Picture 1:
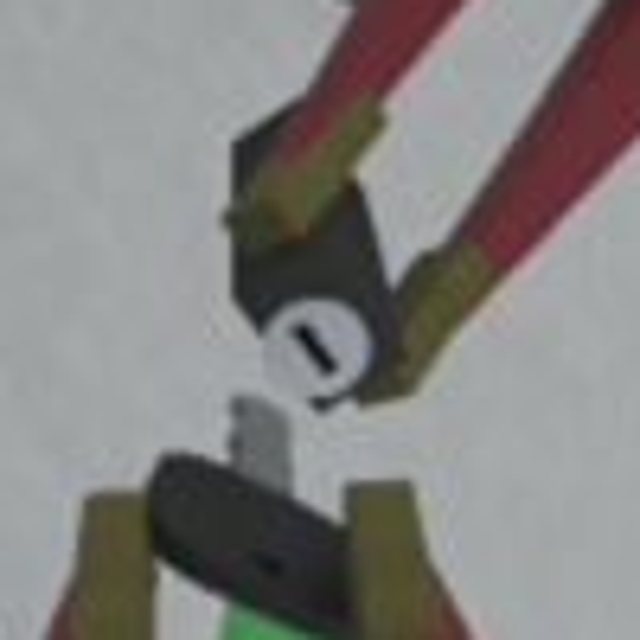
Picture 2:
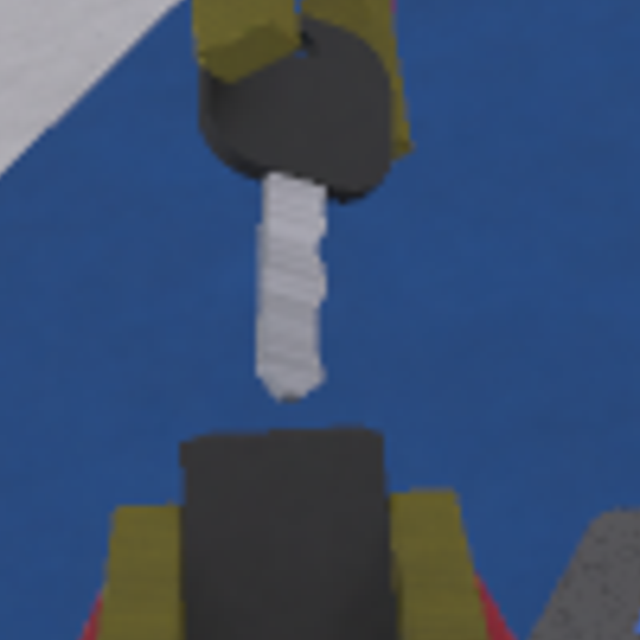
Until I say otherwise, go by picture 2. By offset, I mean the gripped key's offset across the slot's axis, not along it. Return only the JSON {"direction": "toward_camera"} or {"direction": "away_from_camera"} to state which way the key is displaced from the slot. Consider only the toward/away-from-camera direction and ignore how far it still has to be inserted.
{"direction": "away_from_camera"}

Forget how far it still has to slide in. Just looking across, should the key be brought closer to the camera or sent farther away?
closer

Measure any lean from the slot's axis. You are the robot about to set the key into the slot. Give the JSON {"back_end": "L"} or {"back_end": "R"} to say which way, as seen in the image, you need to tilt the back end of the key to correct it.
{"back_end": "L"}

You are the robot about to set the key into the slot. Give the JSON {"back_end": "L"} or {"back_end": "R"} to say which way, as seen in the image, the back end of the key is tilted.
{"back_end": "R"}

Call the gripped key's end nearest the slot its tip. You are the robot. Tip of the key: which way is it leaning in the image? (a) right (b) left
b

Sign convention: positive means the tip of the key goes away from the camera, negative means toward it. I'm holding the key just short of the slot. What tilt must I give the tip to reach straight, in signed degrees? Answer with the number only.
-2

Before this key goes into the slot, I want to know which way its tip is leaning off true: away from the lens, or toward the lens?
Away from the lens

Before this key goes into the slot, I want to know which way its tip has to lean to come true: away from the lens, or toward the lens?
Toward the lens

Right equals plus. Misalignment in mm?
2.2 mm
